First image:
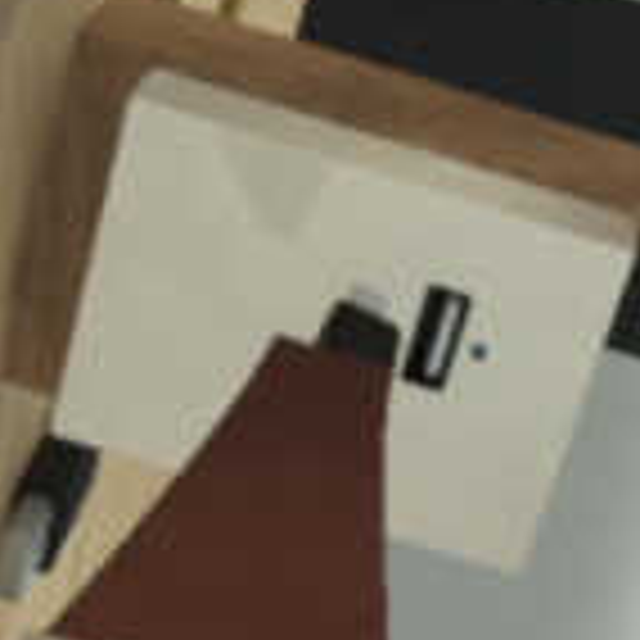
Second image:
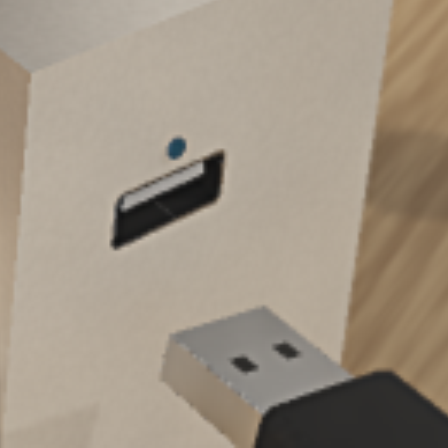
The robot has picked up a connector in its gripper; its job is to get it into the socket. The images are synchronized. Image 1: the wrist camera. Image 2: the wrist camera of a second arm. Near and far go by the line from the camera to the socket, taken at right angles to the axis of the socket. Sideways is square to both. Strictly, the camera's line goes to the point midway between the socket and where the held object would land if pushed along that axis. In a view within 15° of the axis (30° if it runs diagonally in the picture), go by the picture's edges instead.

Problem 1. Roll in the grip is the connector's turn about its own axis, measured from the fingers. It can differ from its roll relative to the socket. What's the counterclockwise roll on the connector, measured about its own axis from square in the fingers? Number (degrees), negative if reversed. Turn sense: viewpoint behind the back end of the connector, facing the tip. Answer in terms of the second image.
-11
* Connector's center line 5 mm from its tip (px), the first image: (345, 348)
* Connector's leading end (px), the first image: (349, 332)
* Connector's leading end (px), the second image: (211, 340)
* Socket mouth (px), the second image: (169, 198)
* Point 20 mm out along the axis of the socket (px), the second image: (343, 337)
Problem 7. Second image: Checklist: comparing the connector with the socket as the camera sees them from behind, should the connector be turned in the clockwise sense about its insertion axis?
No
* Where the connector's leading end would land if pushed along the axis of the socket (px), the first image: (355, 312)
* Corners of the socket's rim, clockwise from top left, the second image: (117, 198), (224, 150), (218, 199), (112, 248)
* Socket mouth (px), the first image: (435, 338)
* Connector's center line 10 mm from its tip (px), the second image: (297, 412)
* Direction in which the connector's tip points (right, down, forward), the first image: [0.06, -0.40, 0.91]
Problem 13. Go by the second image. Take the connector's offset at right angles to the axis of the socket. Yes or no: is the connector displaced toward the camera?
No
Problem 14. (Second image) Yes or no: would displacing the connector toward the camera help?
Yes
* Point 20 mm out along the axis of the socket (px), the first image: (423, 404)
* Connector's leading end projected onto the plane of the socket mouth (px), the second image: (157, 293)
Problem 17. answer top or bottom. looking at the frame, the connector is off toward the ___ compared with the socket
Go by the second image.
bottom
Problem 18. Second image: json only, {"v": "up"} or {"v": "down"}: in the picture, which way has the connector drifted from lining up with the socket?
{"v": "down"}
